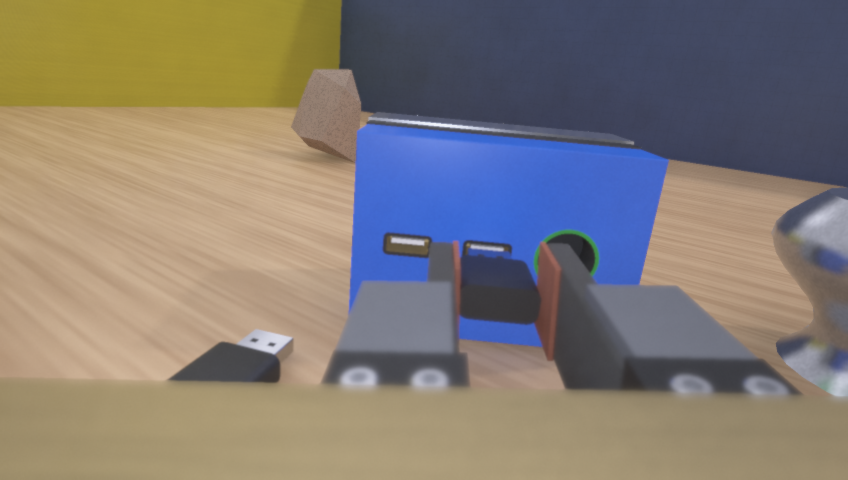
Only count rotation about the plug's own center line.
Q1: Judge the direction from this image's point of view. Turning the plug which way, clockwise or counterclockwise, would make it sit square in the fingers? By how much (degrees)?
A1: counterclockwise, 5.0°
